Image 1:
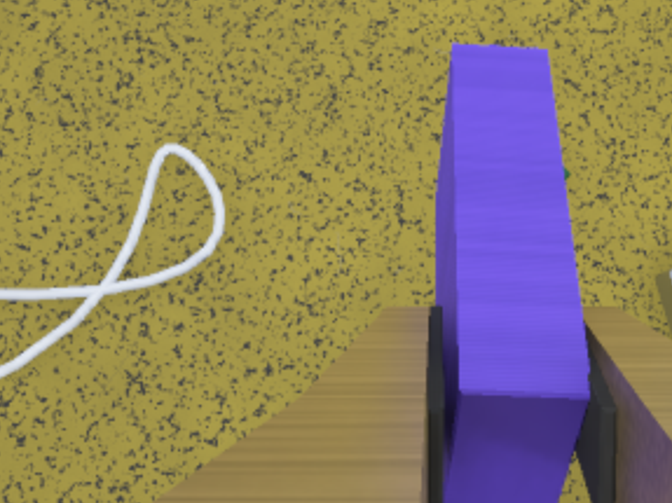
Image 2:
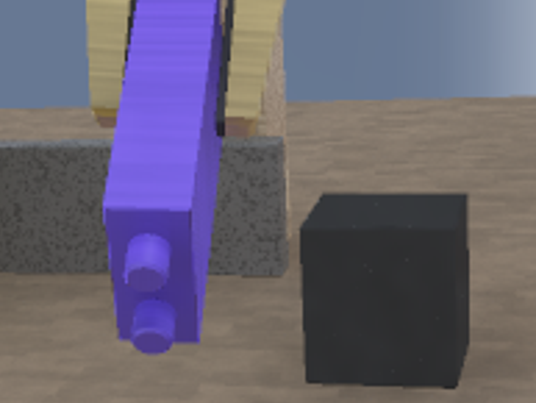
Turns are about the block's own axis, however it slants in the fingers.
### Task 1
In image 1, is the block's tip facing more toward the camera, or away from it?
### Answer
Away

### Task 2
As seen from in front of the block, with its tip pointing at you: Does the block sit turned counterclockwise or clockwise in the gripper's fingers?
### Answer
Counterclockwise
